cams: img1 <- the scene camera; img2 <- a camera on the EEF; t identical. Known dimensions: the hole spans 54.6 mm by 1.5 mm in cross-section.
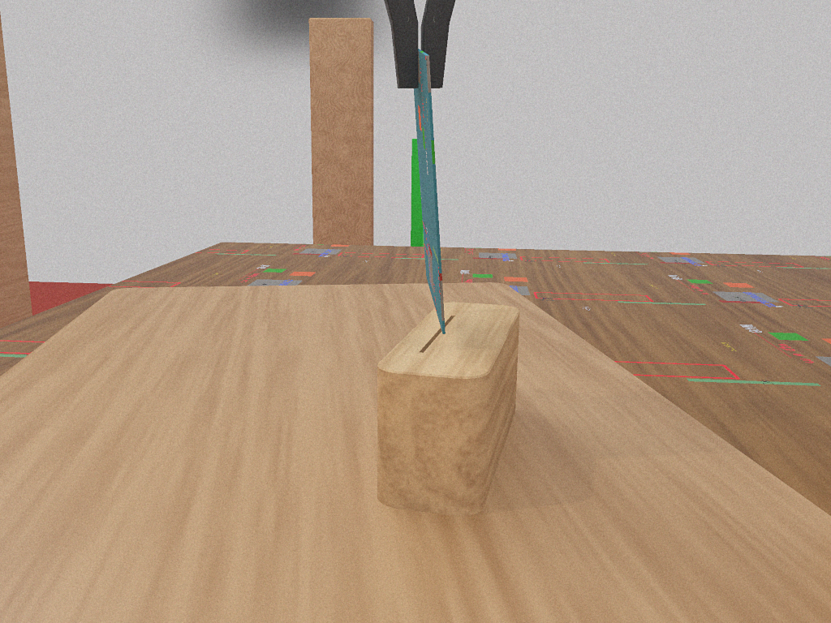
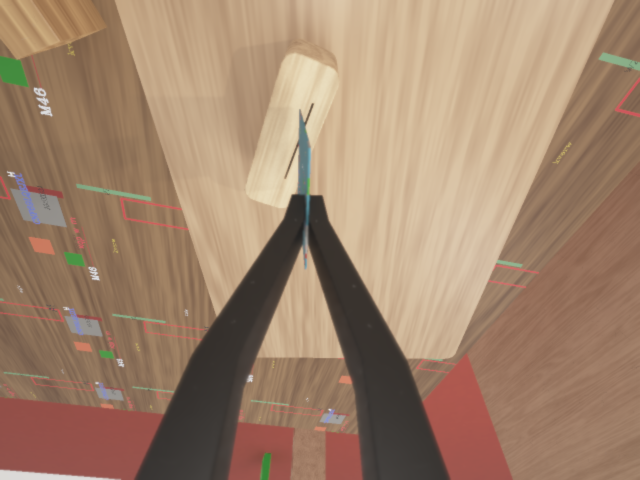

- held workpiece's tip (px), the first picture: (435, 303)
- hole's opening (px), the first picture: (438, 332)
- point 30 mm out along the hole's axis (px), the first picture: (440, 248)
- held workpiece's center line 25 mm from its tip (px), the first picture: (430, 236)
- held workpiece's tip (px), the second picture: (298, 154)
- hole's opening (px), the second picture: (297, 143)
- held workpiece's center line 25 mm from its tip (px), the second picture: (300, 167)
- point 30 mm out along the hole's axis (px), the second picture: (294, 165)
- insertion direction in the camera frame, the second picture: [0.02, -0.64, 0.77]
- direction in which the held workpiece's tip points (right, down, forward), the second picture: [-0.09, -0.50, 0.86]
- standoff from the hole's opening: 10.0 mm
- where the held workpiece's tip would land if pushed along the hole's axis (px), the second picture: (299, 147)
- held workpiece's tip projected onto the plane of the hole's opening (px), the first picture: (434, 330)
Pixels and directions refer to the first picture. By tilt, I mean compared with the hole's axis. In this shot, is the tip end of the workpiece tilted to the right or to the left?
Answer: It's tilted to the right.
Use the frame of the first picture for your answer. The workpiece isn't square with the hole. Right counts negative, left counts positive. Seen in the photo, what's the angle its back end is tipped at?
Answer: 4°
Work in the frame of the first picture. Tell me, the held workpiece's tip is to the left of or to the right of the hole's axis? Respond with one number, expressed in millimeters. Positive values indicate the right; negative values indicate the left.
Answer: -1.6
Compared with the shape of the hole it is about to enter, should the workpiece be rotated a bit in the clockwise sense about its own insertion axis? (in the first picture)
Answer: Yes
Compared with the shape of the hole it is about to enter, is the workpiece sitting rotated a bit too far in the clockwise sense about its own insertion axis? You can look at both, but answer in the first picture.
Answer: No
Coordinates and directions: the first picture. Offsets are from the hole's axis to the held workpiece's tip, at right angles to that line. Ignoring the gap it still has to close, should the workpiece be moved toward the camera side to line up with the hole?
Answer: Yes
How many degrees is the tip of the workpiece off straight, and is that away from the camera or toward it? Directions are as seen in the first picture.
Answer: 10°, away from the camera
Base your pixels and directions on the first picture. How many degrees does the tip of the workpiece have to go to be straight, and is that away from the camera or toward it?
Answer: 10°, toward the camera
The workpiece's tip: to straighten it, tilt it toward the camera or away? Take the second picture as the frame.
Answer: Toward, by 10°.
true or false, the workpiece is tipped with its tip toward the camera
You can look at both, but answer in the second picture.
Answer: false
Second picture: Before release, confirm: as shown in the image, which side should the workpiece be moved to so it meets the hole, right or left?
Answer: Left
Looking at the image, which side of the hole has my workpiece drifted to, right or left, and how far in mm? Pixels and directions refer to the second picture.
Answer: Right, 1.6 mm
